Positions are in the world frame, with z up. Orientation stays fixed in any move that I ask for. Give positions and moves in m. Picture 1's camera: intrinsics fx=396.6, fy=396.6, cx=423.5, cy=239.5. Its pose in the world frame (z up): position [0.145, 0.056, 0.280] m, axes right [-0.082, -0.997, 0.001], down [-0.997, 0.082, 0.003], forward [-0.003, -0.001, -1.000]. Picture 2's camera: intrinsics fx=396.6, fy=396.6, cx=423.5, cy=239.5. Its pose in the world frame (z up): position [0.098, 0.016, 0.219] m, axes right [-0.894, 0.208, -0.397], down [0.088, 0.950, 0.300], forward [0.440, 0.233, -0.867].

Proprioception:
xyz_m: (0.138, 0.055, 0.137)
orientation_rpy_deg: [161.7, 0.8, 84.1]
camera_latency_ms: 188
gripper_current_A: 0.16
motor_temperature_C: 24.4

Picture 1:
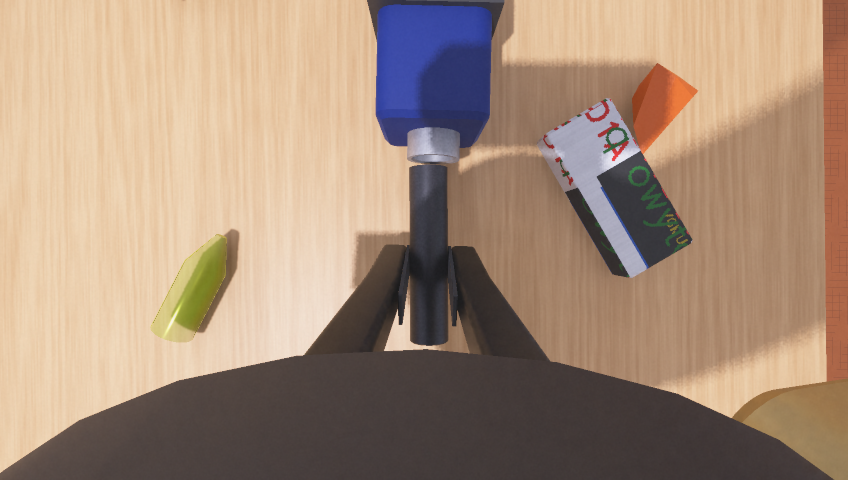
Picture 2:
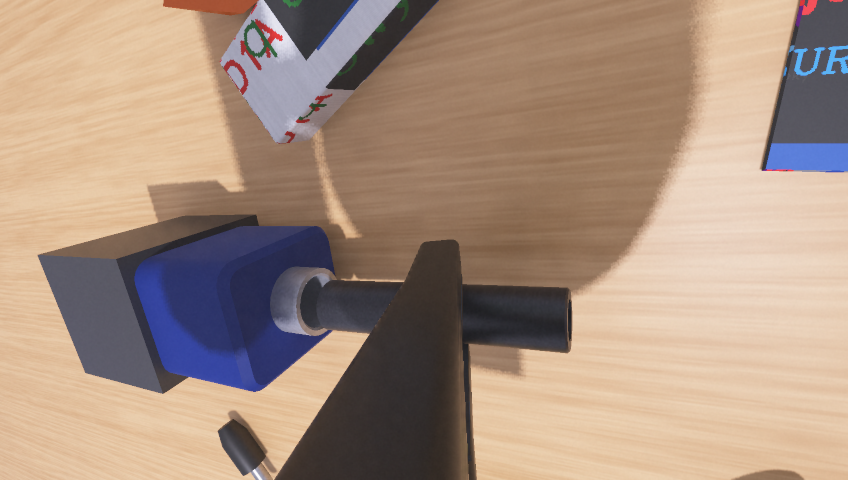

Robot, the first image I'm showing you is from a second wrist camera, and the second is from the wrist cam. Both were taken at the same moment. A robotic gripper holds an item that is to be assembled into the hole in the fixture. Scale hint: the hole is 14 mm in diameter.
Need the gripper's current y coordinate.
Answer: 0.055 m
